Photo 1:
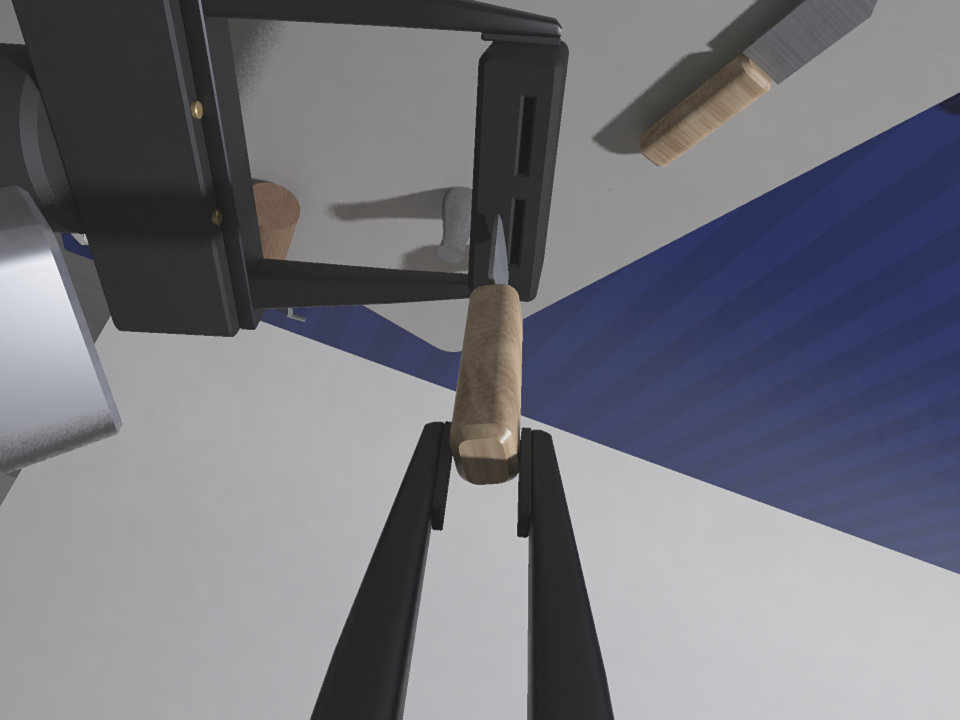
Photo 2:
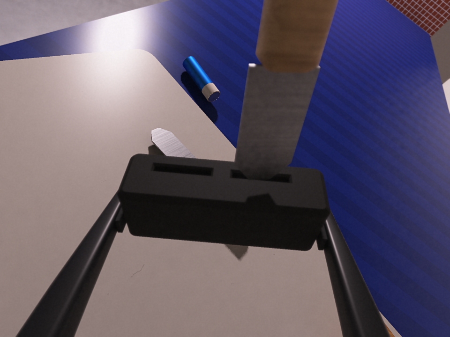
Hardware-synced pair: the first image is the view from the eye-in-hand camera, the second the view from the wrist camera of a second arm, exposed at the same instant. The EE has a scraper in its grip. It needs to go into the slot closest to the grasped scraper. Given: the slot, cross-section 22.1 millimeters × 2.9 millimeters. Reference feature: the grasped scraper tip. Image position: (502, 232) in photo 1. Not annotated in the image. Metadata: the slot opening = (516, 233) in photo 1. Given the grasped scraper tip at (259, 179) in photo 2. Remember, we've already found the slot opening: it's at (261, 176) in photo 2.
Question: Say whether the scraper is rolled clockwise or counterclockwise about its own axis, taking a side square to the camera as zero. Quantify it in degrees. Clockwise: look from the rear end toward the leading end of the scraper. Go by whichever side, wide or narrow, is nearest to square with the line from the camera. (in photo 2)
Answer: counterclockwise, 22.4 deg
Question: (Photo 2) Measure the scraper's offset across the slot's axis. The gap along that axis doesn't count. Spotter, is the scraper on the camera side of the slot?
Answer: Yes
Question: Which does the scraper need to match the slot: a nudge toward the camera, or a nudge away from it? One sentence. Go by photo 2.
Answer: It needs a nudge away from the camera.
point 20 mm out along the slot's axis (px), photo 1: (507, 262)
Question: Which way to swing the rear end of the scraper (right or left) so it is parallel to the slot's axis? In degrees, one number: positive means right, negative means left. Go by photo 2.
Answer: -0.7
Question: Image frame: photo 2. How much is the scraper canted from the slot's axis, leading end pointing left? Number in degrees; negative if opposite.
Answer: +0.7
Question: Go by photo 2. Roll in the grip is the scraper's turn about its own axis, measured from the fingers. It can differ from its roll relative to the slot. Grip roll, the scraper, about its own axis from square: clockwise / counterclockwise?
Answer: counterclockwise
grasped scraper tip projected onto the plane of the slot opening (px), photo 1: (504, 229)
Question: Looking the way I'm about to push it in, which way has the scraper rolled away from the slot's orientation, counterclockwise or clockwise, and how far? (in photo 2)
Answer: Counterclockwise, 12.4°.
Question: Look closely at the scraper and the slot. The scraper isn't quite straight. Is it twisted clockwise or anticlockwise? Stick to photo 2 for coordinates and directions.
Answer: anticlockwise
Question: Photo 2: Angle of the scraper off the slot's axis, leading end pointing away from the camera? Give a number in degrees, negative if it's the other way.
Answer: -6.5
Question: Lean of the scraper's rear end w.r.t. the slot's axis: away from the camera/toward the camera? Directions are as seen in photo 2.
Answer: away
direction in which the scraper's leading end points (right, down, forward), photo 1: [0.06, -0.60, 0.80]
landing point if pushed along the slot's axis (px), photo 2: (258, 184)
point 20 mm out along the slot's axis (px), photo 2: (269, 137)
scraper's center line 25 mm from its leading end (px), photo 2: (272, 121)
